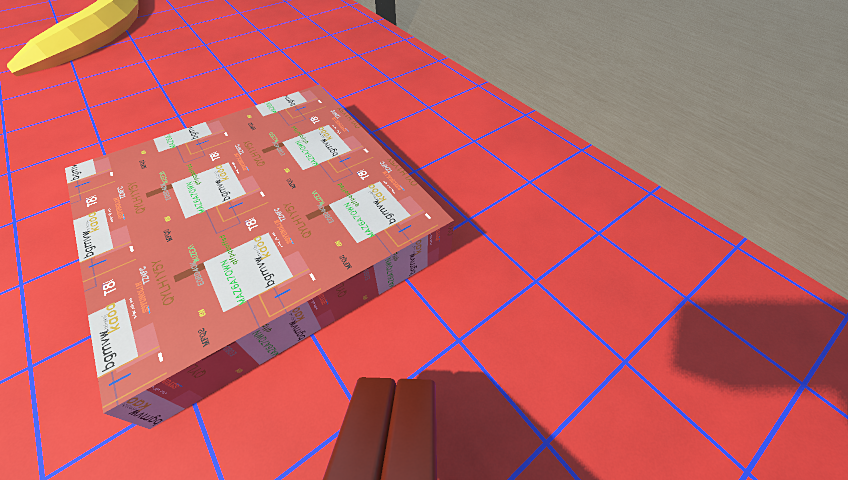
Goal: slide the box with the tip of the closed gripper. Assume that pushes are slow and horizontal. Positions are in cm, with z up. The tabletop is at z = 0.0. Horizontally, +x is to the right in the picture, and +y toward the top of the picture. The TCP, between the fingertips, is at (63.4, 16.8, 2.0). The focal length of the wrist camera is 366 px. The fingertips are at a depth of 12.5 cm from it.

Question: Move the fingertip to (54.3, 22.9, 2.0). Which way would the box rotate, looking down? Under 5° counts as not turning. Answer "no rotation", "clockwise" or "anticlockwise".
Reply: clockwise
